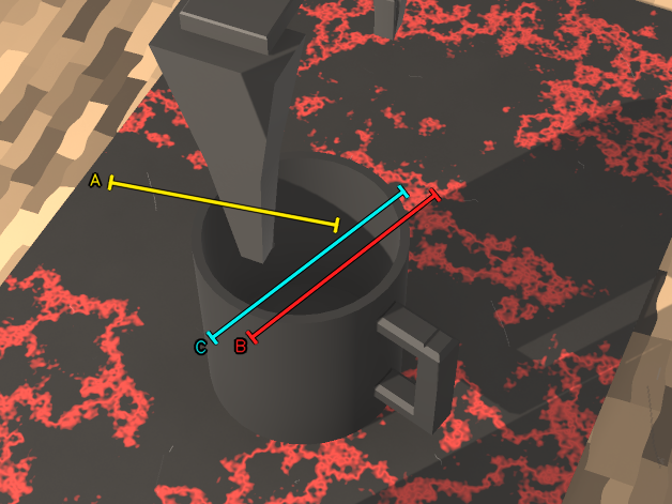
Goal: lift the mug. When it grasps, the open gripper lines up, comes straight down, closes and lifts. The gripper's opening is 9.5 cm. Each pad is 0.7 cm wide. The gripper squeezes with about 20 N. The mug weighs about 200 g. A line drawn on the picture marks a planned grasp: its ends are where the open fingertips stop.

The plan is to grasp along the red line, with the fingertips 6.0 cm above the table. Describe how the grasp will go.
A finger hits the mug on the way in.
